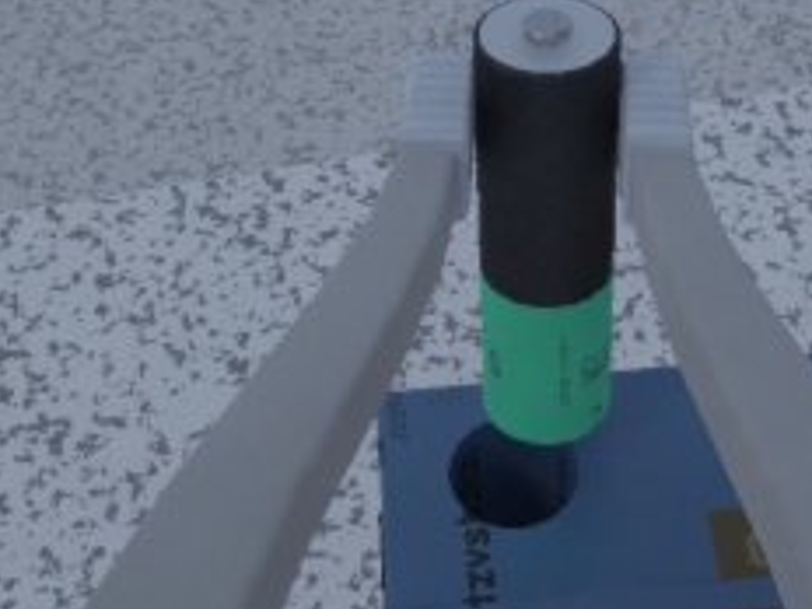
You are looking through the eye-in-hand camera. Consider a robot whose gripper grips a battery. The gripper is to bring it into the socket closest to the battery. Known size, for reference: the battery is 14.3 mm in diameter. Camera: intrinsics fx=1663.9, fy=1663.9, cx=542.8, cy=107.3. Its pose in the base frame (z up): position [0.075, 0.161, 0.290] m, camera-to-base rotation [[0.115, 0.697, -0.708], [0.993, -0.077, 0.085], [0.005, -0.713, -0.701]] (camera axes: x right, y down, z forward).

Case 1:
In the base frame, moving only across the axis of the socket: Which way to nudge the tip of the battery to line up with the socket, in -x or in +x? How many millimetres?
4.5 mm +x
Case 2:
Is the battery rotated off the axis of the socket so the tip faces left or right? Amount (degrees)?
0.3 degrees right
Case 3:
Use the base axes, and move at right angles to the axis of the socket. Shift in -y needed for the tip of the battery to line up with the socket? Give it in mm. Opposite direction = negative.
4.2
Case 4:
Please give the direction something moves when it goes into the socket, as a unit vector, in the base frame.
[0.00, 0.00, -1.00]
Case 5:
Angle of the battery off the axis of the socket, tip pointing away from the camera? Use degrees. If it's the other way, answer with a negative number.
-7.6
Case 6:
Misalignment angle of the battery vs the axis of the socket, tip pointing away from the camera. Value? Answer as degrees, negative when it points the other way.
-7.6
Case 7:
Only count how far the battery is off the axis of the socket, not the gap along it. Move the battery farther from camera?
No
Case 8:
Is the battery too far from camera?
Yes
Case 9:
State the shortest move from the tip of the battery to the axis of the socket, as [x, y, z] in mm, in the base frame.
[4.5, -4.2, 0.0]
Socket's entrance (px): [513, 471]
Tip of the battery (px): [546, 398]
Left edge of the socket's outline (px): [448, 471]
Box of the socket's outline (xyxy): [448, 417, 579, 528]
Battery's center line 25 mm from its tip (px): [546, 231]
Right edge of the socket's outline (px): [579, 471]
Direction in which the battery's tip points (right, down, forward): [0.00, 0.80, 0.60]
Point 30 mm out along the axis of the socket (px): [511, 305]
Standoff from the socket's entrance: 7.2 mm
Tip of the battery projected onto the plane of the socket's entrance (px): [546, 434]
